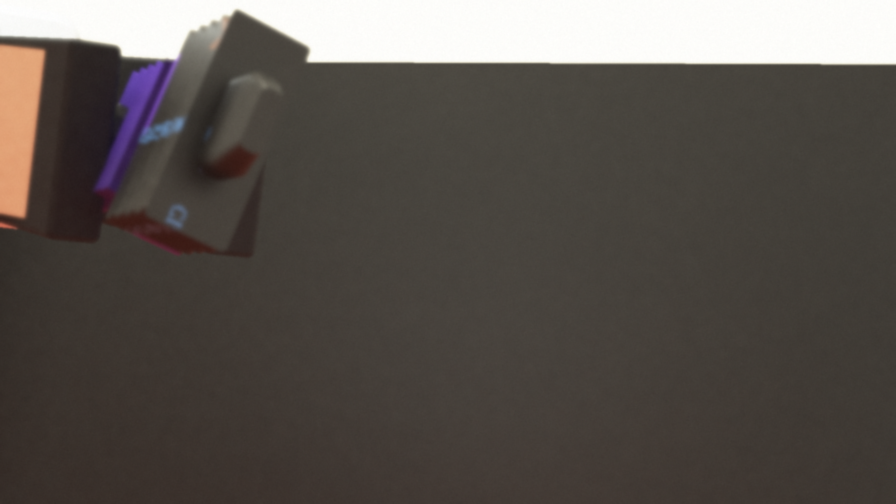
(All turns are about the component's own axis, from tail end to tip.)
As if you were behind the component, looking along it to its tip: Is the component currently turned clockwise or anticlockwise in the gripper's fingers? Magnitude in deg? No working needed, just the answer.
Anticlockwise, 20°
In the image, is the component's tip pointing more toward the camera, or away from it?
Toward
